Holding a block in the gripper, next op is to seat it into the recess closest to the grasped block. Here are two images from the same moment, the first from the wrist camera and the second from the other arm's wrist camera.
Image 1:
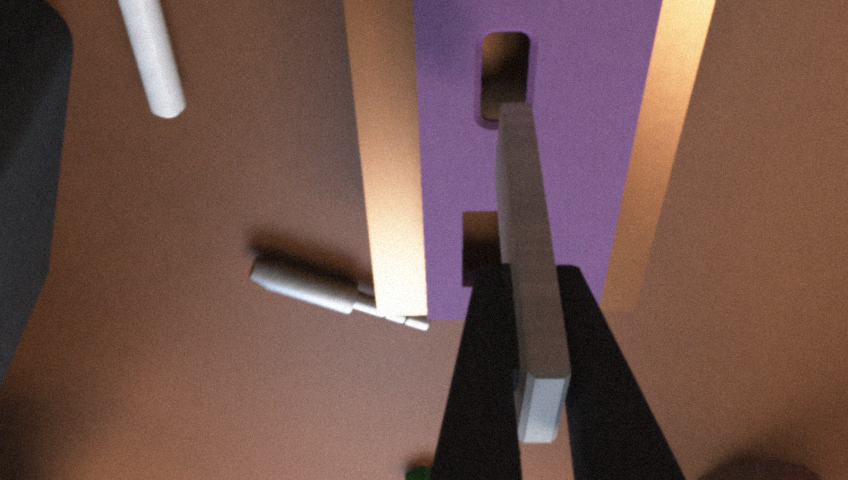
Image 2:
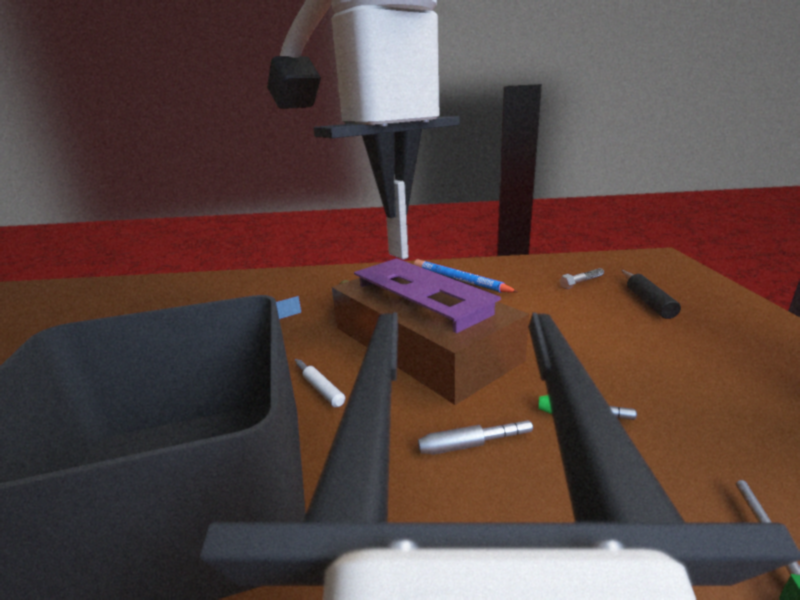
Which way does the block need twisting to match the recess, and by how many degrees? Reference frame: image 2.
Counterclockwise, 2°

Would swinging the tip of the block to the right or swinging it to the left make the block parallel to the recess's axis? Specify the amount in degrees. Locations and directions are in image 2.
0°

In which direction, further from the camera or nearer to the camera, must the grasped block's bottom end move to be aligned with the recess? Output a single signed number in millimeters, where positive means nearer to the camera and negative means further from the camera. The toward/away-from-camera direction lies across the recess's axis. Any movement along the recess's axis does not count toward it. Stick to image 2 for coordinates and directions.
0.7

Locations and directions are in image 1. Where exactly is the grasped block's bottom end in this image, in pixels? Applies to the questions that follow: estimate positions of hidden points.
[512, 139]

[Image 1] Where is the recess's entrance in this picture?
[504, 81]

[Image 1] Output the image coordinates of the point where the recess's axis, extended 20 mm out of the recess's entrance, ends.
[512, 148]

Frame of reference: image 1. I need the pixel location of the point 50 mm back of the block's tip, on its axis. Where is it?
[539, 374]

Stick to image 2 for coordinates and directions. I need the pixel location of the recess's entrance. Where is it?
[400, 279]

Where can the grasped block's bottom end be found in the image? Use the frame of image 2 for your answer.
[398, 256]

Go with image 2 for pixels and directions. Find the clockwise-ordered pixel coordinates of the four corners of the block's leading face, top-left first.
[390, 254], [394, 253], [406, 258], [402, 259]

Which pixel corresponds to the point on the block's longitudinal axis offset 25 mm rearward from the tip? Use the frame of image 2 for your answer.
[396, 224]

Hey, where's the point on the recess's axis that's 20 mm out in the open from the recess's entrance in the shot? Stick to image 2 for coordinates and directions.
[398, 254]

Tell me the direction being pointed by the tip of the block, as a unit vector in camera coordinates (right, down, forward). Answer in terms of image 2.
[0.05, 0.90, 0.42]

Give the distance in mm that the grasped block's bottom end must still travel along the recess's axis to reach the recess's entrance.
18.3 mm

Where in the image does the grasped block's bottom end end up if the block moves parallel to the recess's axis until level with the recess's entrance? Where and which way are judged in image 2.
[399, 278]

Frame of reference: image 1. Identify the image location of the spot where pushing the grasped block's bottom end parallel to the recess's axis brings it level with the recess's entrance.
[505, 78]
